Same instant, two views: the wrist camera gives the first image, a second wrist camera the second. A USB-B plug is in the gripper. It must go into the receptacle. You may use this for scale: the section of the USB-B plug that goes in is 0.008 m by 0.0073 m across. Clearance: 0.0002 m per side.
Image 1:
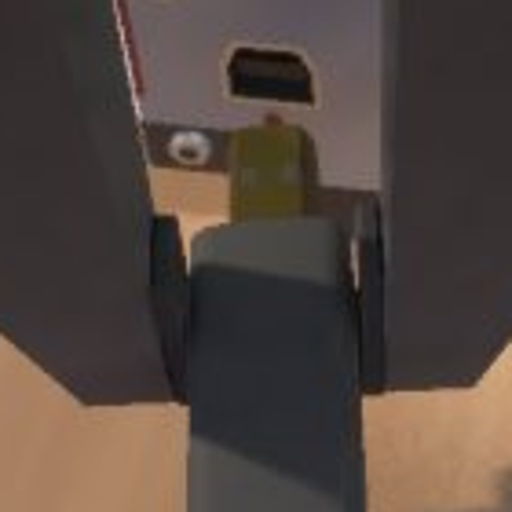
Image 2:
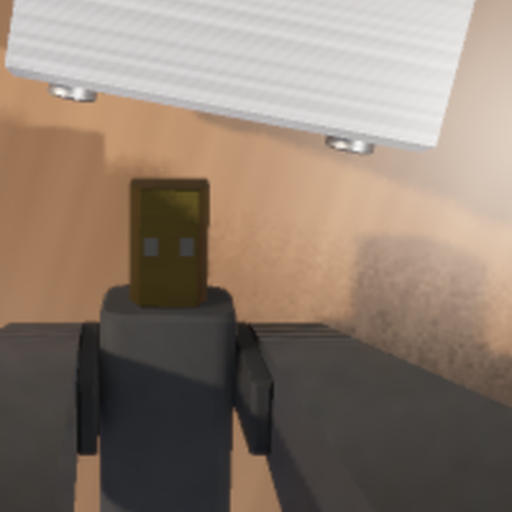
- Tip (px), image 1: [272, 148]
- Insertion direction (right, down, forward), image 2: [0.18, -0.95, -0.26]
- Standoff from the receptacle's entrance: 8.6 mm
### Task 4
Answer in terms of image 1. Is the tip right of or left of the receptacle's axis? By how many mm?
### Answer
Right, 1.7 mm
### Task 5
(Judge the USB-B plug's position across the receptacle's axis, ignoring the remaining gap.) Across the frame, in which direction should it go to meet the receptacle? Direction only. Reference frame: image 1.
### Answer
left
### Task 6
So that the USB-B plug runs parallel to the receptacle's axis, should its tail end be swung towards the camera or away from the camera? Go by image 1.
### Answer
Away
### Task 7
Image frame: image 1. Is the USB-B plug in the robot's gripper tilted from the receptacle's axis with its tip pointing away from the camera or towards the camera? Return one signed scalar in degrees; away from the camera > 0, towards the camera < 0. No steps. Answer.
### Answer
+2
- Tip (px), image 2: [169, 182]
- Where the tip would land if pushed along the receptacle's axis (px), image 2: [186, 96]
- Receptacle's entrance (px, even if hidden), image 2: [169, 93]
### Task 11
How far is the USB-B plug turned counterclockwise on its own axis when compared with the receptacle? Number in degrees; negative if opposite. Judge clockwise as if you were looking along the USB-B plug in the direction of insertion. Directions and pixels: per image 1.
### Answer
+3
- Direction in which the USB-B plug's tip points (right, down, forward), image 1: [-0.06, -0.85, 0.53]
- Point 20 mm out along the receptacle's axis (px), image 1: [232, 249]
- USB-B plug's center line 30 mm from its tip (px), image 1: [279, 443]
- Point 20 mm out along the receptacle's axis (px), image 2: [131, 289]
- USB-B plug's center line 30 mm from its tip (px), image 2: [165, 461]
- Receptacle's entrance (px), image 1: [270, 75]
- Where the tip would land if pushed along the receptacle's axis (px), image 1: [287, 77]
